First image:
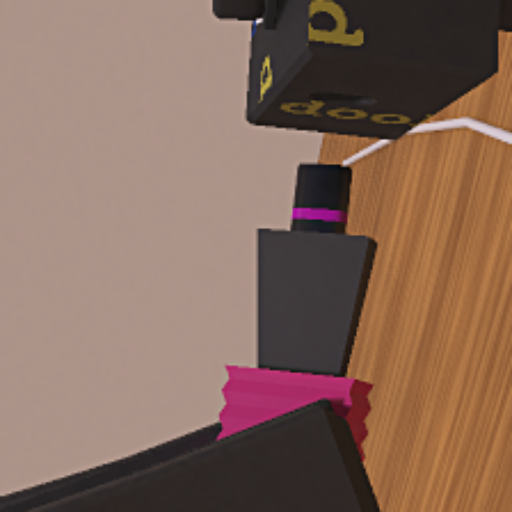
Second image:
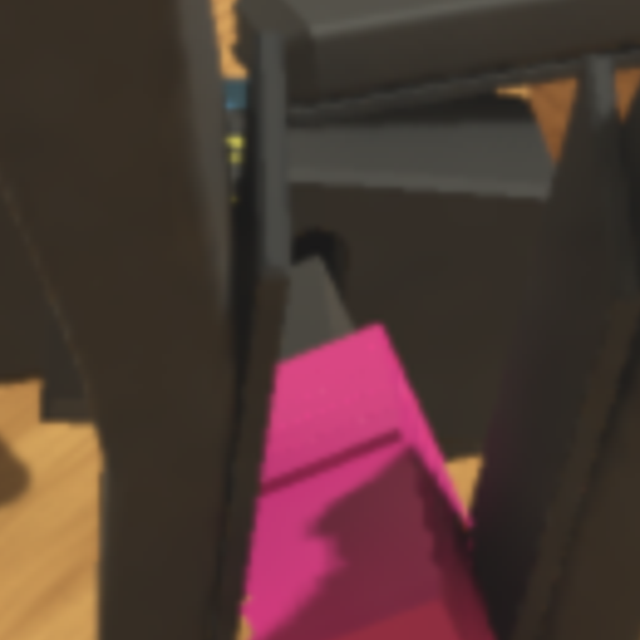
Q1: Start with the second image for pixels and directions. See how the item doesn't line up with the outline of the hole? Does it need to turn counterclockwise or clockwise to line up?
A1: clockwise
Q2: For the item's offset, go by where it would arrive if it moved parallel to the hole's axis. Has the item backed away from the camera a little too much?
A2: No
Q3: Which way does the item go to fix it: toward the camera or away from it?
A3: Away from the camera, 1 mm.
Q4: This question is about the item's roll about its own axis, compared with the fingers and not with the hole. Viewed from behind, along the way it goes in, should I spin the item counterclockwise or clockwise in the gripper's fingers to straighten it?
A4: clockwise
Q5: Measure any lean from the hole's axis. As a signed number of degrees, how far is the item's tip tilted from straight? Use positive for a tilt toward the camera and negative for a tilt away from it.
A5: -3.0°
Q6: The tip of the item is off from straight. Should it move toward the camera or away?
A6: toward
